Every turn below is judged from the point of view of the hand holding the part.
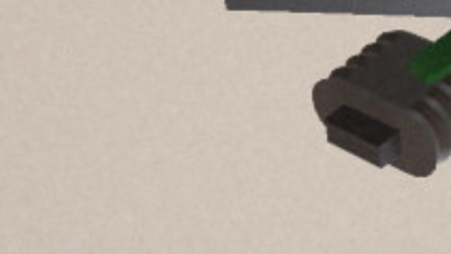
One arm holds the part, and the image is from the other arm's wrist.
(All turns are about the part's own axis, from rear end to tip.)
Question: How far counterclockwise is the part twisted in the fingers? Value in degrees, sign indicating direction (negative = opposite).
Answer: -23

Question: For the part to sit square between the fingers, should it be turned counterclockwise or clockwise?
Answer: counterclockwise
